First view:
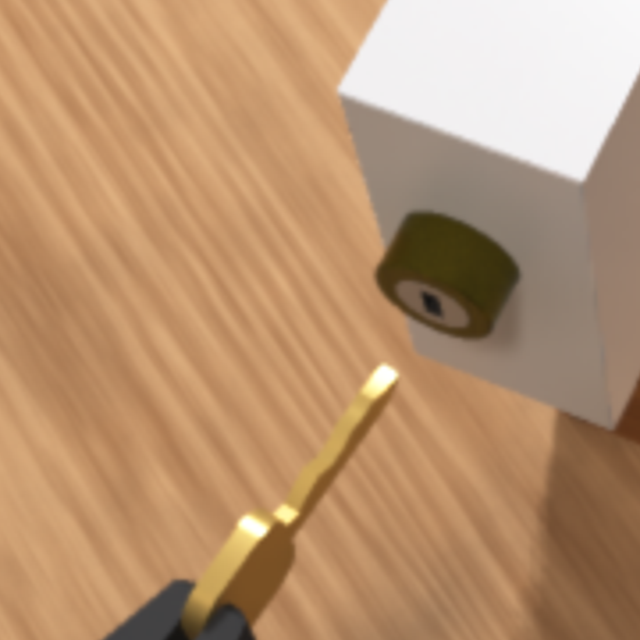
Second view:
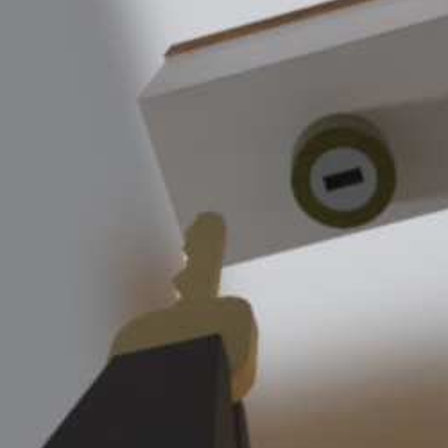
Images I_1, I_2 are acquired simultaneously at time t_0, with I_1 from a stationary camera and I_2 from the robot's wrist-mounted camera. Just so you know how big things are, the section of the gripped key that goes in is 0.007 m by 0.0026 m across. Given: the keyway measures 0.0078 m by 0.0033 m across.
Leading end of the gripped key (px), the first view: (390, 372)
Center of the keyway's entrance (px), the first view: (432, 304)
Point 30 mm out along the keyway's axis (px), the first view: (348, 462)
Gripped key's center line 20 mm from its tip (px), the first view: (314, 480)
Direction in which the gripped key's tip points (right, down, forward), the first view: [0.53, -0.79, 0.31]
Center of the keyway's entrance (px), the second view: (343, 179)
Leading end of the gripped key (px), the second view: (207, 218)
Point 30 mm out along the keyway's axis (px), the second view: (348, 239)
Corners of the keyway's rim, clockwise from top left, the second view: (322, 176), (360, 166), (364, 182), (326, 192)
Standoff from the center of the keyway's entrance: 22.1 mm
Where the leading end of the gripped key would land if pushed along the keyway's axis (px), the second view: (219, 176)
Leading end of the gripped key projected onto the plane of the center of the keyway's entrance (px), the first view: (455, 250)
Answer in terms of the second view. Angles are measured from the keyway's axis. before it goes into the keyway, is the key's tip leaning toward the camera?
yes
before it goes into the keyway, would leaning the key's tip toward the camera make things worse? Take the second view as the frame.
yes
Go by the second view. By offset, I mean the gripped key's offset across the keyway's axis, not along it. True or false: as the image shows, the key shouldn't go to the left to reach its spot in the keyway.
True
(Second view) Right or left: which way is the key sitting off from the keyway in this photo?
left
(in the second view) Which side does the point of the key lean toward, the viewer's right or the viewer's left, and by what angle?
The viewer's left, 2°
